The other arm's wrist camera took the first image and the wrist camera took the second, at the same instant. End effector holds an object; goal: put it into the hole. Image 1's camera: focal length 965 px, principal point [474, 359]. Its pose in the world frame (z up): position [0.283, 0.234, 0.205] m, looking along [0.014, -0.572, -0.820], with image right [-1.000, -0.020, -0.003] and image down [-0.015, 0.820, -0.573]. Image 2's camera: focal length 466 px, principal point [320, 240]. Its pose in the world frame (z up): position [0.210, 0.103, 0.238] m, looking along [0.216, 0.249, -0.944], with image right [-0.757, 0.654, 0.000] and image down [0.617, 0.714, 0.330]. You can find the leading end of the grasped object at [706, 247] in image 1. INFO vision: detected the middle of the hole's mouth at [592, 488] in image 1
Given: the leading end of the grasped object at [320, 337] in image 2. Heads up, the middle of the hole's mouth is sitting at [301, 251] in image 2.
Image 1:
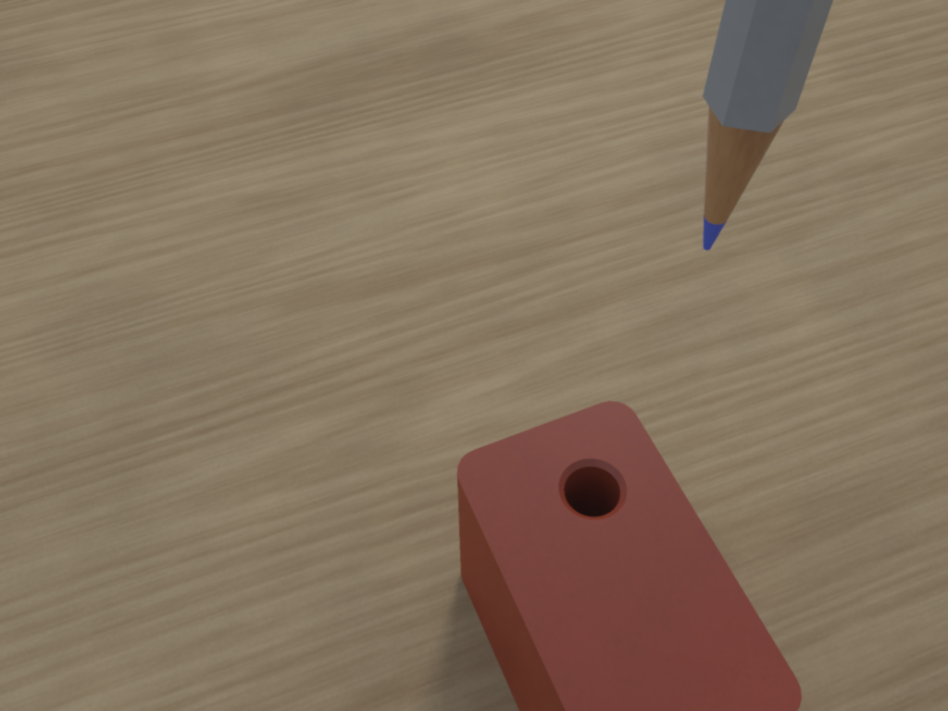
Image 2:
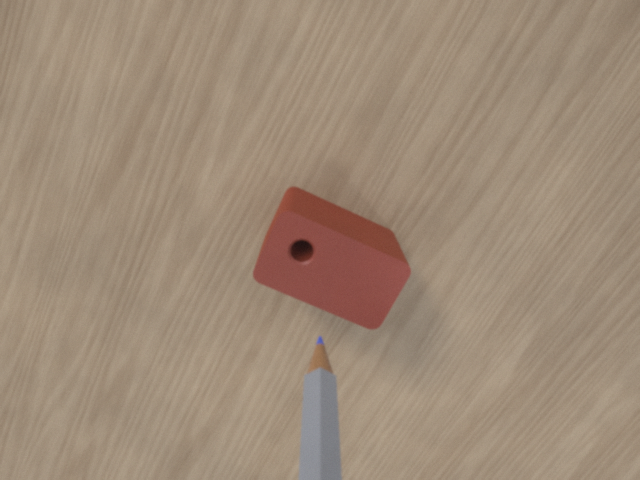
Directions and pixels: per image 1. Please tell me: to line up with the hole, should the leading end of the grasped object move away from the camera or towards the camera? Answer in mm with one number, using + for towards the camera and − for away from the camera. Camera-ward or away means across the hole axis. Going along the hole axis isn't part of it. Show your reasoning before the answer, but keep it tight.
Image 1: leading end at [706, 247], hole at [592, 488]
Image 2: leading end at [320, 337], hole at [301, 251]
Let g be the gap along the axis, d the offset away from image 1's camera, and s the offset to the right in image 1
s ≈ 7.4 mm
In image 1 it looks 30.6 mm out along the axis: 0.47 g + 0.88 d - 0.04 s = 30.6
In image 2 it looks 24.3 mm out along the axis: 0.36 g - 0.8 d - 0.49 s = 24.3
Solving: g = 71.1 mm, d = -2.9 mm
Final answer: -2.9
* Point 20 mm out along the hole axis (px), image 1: [604, 432]
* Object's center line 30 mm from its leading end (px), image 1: [769, 31]
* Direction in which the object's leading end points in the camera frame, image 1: [0.00, 0.57, 0.82]
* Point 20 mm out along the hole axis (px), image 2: [300, 269]
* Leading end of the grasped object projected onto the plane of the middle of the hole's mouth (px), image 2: [320, 251]
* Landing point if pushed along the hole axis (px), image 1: [629, 514]
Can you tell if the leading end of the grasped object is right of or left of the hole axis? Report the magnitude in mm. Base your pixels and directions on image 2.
Right, 8.0 mm
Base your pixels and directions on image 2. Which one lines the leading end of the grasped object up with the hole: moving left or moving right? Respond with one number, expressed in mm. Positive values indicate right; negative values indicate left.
-8.0
